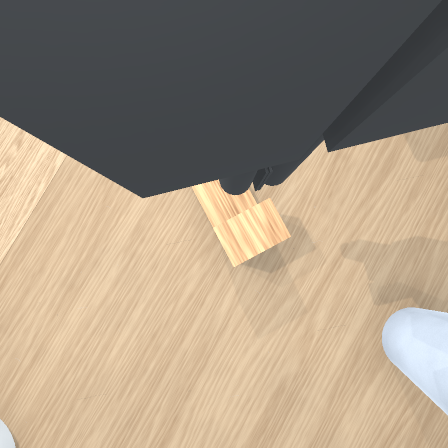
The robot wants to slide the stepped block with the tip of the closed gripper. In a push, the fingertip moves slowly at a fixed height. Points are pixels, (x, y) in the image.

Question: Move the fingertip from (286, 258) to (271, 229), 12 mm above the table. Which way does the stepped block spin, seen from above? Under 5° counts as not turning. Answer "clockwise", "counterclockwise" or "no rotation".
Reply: counterclockwise
